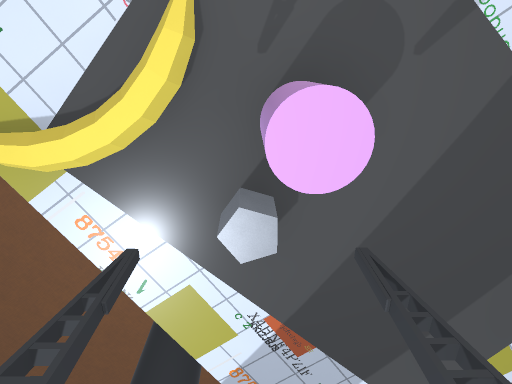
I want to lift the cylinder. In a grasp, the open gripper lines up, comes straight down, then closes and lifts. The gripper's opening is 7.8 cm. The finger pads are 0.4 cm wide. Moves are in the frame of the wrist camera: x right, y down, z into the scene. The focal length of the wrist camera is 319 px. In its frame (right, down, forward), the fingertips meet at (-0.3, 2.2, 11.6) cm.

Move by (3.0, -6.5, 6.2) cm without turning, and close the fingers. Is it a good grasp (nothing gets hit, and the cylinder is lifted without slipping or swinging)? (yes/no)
yes
